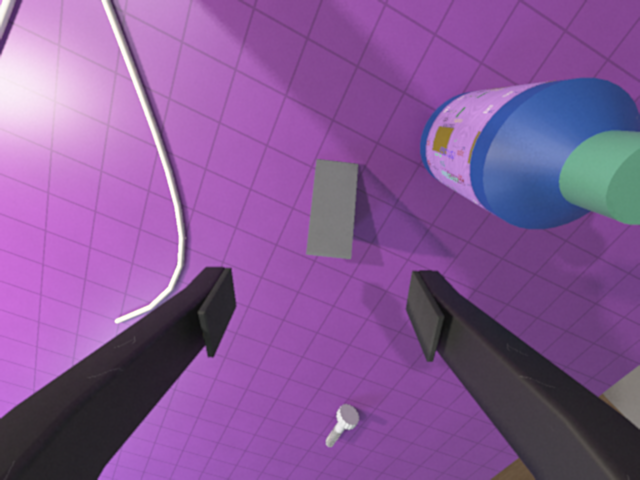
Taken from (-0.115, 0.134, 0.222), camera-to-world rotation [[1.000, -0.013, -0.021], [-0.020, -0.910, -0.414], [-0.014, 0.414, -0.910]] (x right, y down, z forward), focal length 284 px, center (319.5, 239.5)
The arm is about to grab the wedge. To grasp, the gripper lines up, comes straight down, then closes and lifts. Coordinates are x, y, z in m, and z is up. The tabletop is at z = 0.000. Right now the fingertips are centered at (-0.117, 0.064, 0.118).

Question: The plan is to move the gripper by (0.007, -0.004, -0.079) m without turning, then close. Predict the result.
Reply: It slips out as the fingers close.

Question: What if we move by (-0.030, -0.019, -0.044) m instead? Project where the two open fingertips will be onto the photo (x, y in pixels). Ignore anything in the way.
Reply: (210, 273) and (334, 275)

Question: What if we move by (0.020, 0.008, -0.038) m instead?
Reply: (290, 235) and (428, 237)

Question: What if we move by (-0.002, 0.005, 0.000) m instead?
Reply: (229, 277) and (405, 280)
